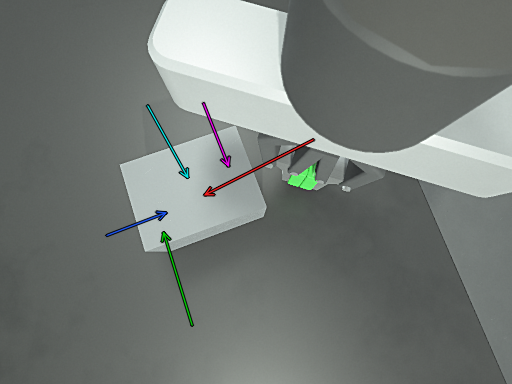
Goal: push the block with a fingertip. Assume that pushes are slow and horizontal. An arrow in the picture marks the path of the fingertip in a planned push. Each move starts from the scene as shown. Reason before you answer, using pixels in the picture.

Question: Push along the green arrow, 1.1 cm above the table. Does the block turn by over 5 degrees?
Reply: Center of mass: [199, 193]
Path: [192, 325] to [163, 232]
Looking along the push, its line passes 3.2 cm left of the center of mass.
Pushing on the left turns it clockwise.
Answer: Yes

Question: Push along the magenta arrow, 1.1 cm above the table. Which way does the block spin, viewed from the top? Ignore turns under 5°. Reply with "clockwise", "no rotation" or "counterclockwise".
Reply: Center of mass: [199, 193]
Path: [203, 103] to [228, 165]
Looking along the push, its line passes 2.4 cm left of the center of mass.
Pushing on the left turns it clockwise.
Answer: clockwise
